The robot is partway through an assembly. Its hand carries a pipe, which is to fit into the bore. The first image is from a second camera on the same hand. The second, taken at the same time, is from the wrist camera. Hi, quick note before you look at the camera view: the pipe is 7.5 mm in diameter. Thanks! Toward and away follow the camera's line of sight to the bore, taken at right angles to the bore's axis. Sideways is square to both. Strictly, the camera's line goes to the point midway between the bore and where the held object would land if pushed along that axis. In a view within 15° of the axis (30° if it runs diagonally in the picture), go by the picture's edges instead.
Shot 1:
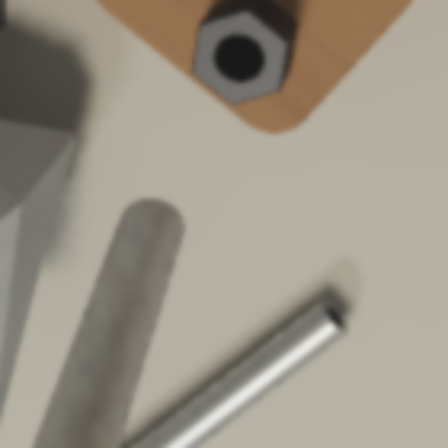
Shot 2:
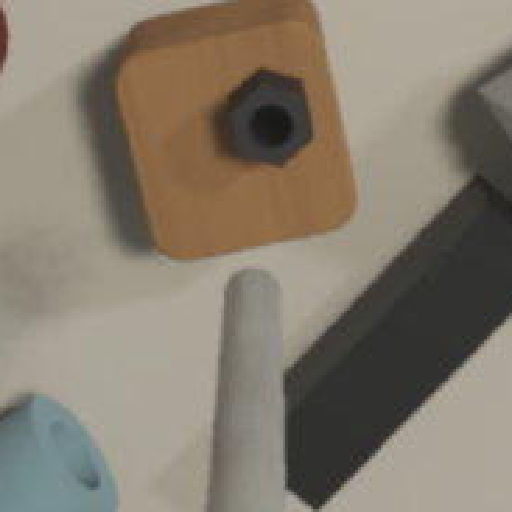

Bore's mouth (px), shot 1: [239, 58]
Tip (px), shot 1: [151, 227]
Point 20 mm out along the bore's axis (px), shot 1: [214, 99]
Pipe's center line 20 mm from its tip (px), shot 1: [124, 308]
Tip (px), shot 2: [252, 294]
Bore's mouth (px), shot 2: [270, 126]
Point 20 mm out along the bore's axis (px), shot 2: [273, 163]
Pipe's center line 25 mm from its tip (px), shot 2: [250, 360]
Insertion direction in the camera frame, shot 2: [0.01, -0.25, 0.97]
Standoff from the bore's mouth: 73.7 mm
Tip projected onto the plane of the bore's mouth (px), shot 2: [249, 127]
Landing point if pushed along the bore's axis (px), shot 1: [258, 43]

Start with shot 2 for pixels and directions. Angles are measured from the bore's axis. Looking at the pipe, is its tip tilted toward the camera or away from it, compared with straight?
away

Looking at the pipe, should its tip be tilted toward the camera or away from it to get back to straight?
toward

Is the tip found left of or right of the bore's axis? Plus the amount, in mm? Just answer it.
3.7 mm left

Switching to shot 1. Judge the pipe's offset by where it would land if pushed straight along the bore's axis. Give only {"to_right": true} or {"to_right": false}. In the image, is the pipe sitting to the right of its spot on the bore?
{"to_right": true}

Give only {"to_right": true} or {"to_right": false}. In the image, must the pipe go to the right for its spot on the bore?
{"to_right": false}
